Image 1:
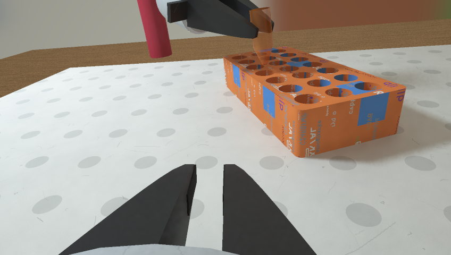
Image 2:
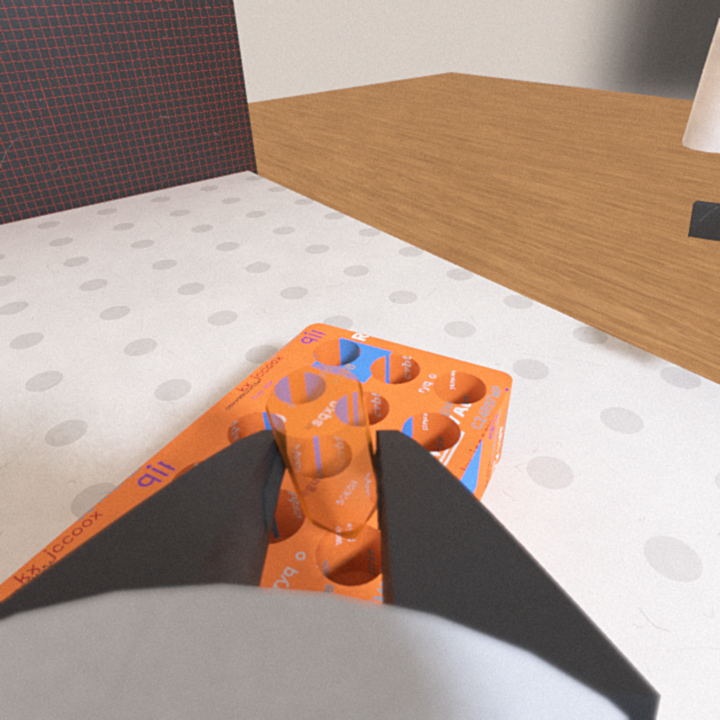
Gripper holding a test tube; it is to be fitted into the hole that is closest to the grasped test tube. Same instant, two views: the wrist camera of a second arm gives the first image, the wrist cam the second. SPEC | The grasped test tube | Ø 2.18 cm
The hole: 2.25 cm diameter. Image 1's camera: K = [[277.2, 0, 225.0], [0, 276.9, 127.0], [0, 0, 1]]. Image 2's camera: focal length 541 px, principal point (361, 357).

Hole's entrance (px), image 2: (352, 552)
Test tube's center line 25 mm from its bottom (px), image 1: (262, 41)
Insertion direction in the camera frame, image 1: [0.09, 0.89, 0.45]
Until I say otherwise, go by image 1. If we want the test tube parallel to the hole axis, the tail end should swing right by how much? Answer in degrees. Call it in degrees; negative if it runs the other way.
4
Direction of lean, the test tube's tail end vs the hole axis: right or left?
Left
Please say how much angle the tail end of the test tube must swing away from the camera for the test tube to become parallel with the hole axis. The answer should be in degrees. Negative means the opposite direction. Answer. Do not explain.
-10
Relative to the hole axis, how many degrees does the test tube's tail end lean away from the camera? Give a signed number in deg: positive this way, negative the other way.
10
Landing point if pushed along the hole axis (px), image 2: (352, 551)
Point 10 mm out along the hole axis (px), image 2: (351, 531)
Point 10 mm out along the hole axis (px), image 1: (264, 64)
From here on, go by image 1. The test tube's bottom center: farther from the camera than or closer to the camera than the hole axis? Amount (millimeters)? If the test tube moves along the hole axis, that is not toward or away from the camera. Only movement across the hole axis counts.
0.2 mm closer
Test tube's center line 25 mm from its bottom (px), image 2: (337, 483)
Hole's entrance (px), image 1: (264, 72)
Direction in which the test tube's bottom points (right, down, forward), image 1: [0.14, 0.95, 0.29]
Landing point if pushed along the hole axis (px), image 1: (265, 73)
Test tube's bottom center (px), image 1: (264, 64)
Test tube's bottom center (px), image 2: (351, 531)
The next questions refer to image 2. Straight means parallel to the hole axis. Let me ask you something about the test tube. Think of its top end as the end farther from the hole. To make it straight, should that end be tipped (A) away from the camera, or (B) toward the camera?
A
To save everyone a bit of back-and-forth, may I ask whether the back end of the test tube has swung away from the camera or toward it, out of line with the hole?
Toward
